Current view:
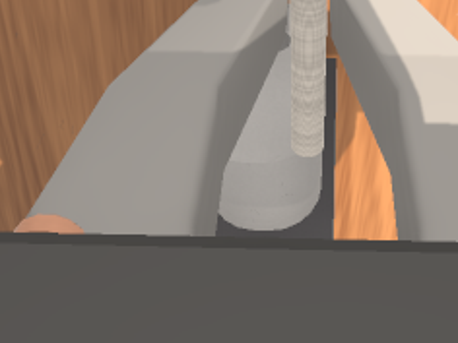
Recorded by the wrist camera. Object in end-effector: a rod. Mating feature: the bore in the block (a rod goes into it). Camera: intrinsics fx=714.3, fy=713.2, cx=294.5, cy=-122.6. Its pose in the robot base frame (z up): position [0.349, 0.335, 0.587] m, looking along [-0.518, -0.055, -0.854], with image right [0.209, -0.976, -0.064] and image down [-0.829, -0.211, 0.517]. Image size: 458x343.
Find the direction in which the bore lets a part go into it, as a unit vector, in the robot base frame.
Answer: [-0.97, -0.26, 0.00]
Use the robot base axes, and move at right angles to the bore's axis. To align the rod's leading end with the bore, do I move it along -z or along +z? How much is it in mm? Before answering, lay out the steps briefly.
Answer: Move right ≈ -5.7 mm, along [0.25, -0.96, -0.13]
Move to the far side ≈ 33.8 mm, along [-0.03, 0.12, -0.99]
z: -5.7 × -0.13 + 33.8 × -0.99 = -32.7 mm
Answer: -z, 32.7 mm
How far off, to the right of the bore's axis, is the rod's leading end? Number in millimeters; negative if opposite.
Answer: 5.7
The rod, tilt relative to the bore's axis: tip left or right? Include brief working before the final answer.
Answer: Tip at (307, 147)
30 mm back along its center line: (308, 24)
If it were straight, that would be at (300, 35)
The difference has a component of 9.1 px right
At about 5.61 px/mm, that's 9.1 / 5.61 = 1.6 mm
Its tail end leans asin(1.6 / 30) = 3° that way, so its tip points left
Answer: Left
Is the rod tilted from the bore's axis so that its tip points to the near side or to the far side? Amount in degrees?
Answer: Near side, 5 deg
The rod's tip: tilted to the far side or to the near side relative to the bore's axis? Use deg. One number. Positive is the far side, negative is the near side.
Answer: -5
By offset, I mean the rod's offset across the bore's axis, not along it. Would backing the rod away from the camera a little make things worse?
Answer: No
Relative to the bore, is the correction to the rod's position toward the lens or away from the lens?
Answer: Away from the lens
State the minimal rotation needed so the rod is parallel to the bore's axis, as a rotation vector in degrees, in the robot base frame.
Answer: [1, -6, 2]
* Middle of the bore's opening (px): (273, 39)
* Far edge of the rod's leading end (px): (306, 138)
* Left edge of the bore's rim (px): (256, 40)
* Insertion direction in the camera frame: [0.05, 0.86, 0.51]
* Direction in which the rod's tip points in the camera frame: [0.00, 0.90, 0.43]
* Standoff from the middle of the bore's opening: 2.6 mm
